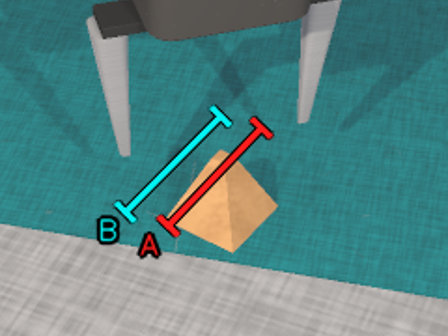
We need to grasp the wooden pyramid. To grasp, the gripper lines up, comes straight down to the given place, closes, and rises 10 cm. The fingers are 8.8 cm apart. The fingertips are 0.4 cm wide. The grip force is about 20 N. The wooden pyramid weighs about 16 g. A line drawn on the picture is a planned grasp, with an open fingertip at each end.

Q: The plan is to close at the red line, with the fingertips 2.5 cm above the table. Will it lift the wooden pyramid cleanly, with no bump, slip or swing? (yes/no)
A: yes
